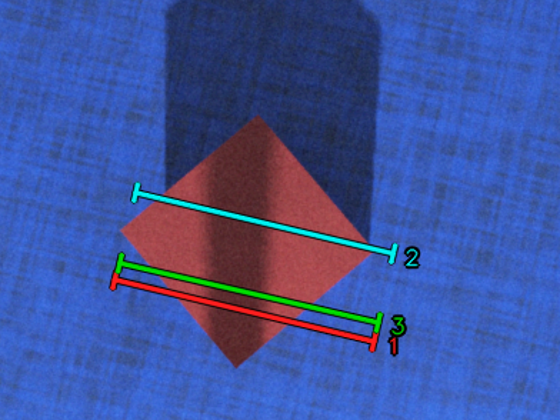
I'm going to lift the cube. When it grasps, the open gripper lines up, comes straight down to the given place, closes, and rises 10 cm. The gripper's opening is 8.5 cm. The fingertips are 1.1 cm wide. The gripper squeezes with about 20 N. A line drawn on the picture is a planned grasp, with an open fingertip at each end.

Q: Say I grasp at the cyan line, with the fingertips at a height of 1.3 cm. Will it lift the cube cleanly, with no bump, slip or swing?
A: Yes
